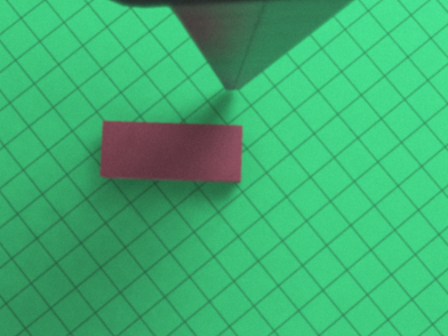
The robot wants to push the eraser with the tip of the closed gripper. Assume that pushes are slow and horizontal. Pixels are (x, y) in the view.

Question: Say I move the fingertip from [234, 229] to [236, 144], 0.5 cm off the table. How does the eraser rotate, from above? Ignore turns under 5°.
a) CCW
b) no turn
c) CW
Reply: a
